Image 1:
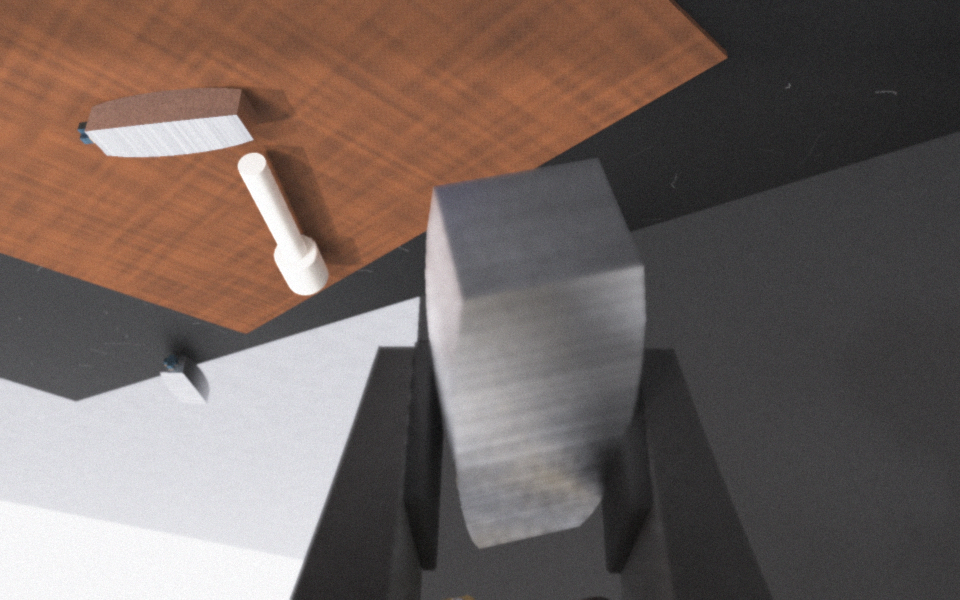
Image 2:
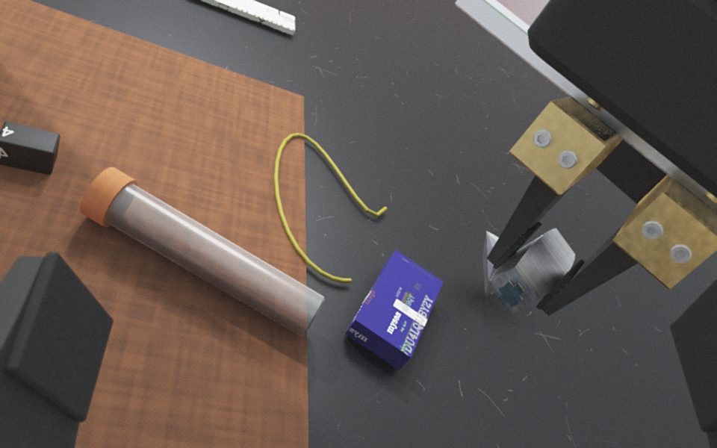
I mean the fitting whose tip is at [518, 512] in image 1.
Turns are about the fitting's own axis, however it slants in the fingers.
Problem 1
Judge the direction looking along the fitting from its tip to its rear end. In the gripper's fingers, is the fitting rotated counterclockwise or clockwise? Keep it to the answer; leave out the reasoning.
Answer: clockwise
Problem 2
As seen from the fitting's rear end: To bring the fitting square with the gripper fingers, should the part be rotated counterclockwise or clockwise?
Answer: clockwise
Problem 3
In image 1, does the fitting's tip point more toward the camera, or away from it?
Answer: away
